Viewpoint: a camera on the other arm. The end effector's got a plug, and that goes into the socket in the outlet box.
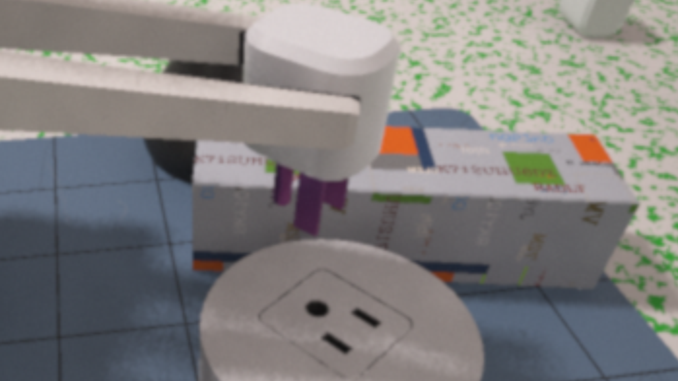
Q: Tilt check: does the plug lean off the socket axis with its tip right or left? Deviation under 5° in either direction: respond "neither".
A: neither
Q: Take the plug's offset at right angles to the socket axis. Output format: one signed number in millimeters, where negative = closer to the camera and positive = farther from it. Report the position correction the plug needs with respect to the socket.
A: -13.0
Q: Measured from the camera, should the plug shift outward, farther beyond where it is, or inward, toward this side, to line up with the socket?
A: Inward
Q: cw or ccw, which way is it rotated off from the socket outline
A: ccw
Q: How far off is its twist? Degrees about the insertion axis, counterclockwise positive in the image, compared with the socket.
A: +7
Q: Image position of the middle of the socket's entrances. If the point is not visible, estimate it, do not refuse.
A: x=335, y=320
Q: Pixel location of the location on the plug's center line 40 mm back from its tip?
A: x=319, y=60
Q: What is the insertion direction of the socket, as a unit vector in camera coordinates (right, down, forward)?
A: [-0.01, 0.72, 0.70]
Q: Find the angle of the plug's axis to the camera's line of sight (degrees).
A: 52°
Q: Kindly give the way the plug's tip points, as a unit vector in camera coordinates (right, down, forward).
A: [0.01, 0.70, 0.71]
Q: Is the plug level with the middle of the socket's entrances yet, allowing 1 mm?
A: No
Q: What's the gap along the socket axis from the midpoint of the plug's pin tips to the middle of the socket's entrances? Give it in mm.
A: 23.5 mm
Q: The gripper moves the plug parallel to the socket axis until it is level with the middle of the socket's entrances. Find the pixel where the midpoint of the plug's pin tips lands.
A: x=291, y=278
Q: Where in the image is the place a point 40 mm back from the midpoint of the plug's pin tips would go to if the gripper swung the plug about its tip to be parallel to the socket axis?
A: x=322, y=59
